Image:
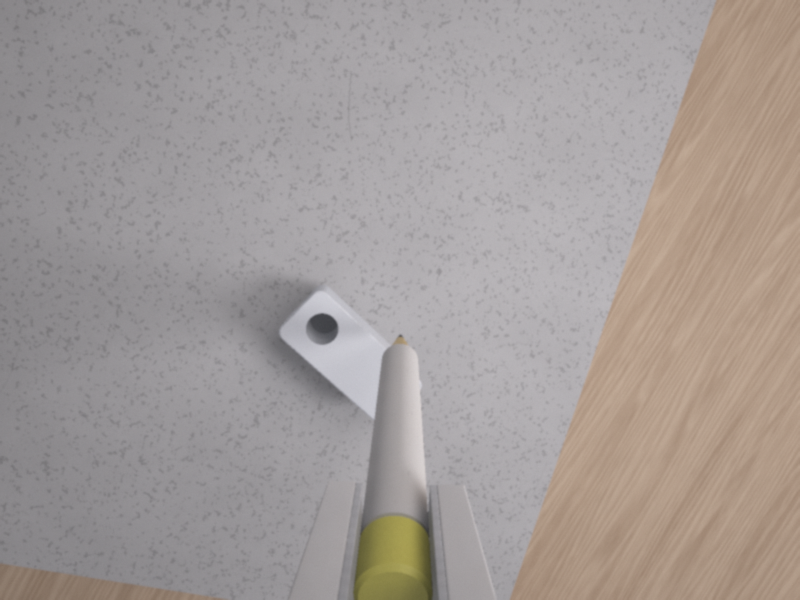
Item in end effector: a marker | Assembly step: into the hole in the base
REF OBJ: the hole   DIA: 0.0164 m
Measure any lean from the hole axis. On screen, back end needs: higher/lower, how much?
Higher, 9°
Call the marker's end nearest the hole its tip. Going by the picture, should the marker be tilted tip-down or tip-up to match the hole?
tip-down
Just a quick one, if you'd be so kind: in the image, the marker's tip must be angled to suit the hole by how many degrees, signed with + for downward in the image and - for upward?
+9°
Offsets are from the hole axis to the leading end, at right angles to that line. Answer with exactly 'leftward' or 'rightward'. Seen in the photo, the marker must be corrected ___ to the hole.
leftward
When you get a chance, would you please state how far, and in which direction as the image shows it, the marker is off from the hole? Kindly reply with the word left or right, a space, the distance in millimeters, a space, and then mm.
right 38.6 mm
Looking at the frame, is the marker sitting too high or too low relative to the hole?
Too low
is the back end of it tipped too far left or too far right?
left
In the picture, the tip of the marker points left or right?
right
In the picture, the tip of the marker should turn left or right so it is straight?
left
